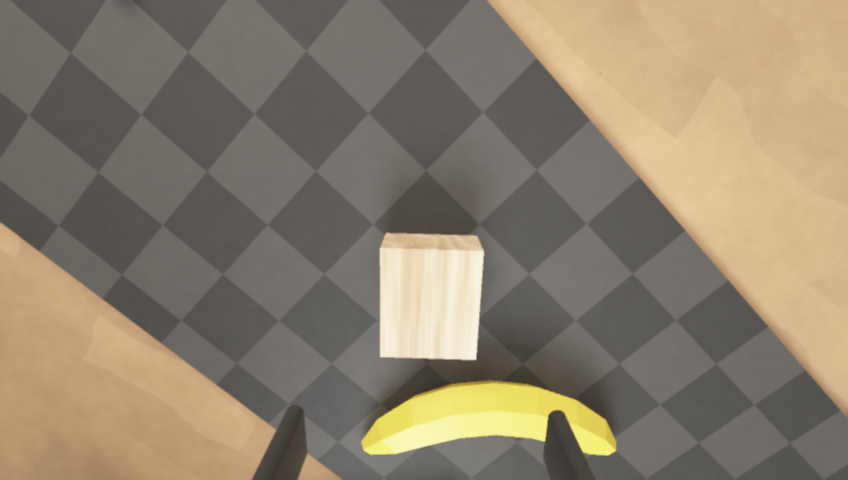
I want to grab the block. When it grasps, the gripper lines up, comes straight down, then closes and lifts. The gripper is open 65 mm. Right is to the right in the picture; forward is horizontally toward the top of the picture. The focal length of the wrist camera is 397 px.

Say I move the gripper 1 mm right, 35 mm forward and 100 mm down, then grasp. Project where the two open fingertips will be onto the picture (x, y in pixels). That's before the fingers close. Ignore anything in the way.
(363, 221) and (495, 223)

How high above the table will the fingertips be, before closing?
9 mm

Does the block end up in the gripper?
No

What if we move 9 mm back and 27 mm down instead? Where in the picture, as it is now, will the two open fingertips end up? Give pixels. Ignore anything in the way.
(332, 393) and (519, 396)

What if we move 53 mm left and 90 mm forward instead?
(24, 77) and (328, 81)
